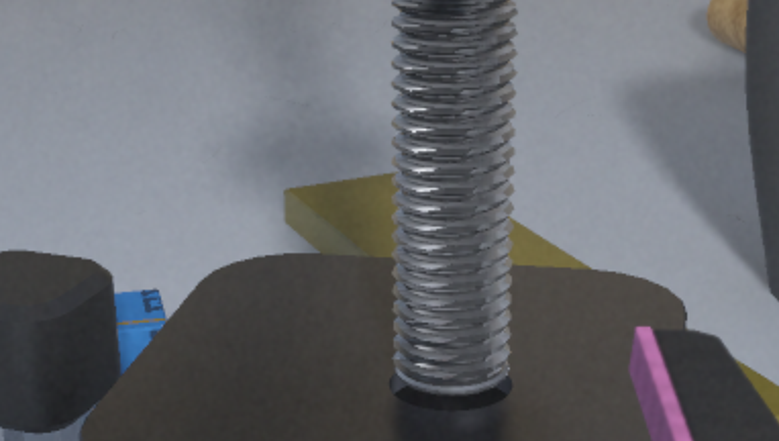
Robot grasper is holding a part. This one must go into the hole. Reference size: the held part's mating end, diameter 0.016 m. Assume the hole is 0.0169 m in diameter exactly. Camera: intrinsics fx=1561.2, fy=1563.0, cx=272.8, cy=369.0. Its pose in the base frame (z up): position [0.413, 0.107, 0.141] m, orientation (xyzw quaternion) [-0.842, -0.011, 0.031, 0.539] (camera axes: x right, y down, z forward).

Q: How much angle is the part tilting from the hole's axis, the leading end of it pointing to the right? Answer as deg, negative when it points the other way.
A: 0
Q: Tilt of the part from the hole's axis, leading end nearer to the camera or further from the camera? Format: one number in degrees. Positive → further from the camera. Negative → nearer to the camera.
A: 0
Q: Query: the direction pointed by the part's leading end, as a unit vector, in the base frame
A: [0.00, 0.00, -1.00]
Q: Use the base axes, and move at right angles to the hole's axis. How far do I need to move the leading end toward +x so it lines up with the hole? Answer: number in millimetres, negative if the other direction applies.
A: -0.1
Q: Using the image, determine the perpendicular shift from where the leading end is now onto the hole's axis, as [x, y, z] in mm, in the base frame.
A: [-0.1, -0.4, 0.0]
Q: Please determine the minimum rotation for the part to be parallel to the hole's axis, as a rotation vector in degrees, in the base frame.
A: [0, 0, 0]
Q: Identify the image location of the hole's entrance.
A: (450, 383)
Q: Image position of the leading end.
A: (451, 372)
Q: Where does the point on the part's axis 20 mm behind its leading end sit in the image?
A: (452, 234)
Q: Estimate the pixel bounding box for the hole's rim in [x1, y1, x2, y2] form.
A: [389, 358, 512, 410]
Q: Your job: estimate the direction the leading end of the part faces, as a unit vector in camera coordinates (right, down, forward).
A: [0.04, 0.91, 0.42]
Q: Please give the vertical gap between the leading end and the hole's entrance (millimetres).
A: 1.5
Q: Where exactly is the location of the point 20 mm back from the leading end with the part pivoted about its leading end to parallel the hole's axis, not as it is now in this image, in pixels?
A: (452, 234)
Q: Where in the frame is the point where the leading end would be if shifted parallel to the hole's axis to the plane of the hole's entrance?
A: (451, 382)
